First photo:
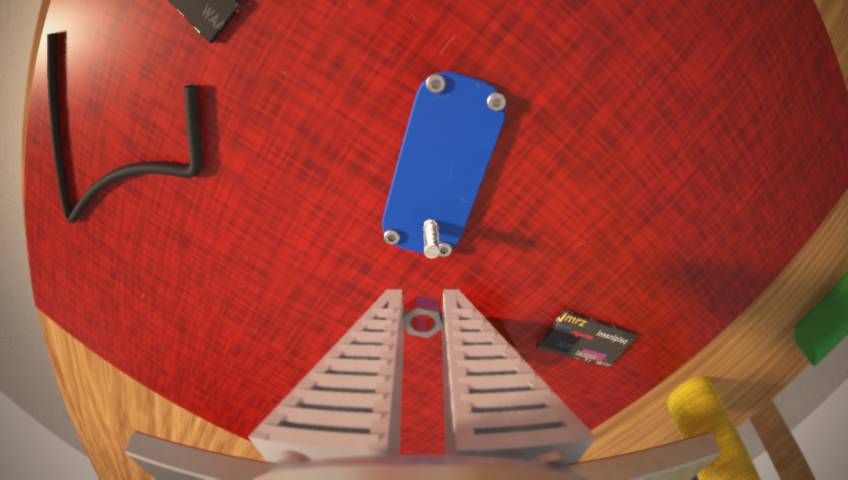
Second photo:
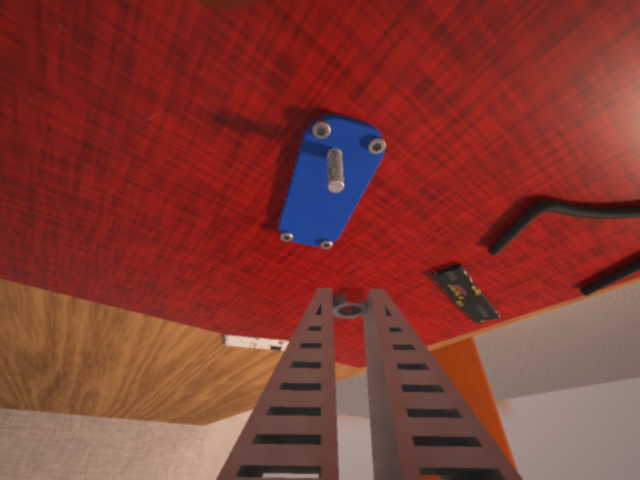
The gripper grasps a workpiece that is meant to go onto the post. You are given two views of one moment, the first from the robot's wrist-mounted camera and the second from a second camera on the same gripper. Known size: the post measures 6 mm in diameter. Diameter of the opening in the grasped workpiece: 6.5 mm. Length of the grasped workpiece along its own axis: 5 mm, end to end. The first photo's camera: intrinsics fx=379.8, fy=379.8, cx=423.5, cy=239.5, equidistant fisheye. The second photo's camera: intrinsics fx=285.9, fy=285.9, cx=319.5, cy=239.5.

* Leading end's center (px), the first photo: (423,310)
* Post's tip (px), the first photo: (431,252)
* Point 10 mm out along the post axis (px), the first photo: (432,268)
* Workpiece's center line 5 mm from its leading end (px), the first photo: (422,323)
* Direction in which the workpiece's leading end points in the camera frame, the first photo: [0.03, -0.52, 0.86]
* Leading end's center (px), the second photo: (348,294)
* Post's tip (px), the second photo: (335,186)
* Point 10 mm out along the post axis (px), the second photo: (336,206)
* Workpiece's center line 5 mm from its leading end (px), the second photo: (349,310)
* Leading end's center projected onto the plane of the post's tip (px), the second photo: (342,201)
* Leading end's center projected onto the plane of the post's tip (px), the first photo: (423,235)
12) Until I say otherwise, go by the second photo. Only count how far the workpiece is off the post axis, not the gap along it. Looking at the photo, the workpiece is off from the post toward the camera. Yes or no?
No
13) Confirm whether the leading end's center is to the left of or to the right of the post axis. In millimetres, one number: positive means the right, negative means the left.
2
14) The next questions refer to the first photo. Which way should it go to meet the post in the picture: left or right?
Right
